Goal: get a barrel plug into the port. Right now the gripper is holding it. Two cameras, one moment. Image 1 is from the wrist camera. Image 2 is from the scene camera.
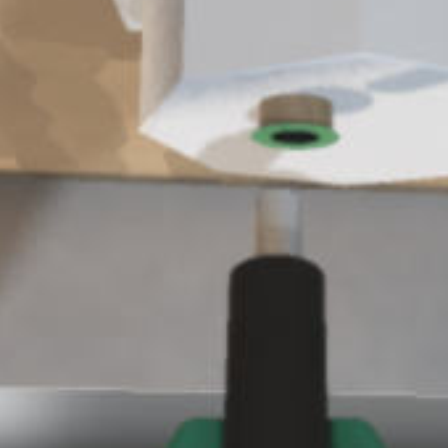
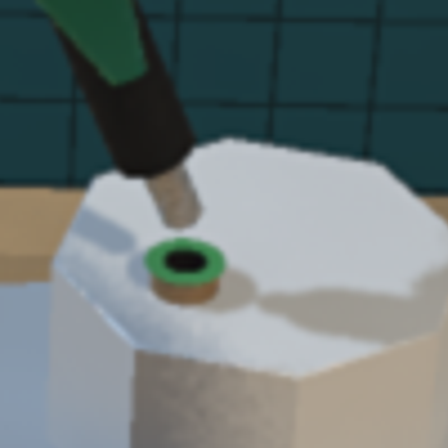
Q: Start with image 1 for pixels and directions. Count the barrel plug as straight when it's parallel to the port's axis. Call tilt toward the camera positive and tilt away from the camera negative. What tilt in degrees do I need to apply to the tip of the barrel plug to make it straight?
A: +22°
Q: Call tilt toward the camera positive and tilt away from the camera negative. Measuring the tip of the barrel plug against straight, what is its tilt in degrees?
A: -22°
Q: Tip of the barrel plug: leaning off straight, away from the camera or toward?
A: Away
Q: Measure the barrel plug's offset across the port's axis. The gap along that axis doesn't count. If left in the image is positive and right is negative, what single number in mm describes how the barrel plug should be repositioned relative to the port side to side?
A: -2.0 mm
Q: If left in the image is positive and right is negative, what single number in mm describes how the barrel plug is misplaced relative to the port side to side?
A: +2.0 mm
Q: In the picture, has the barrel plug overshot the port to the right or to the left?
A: It has overshot to the left.
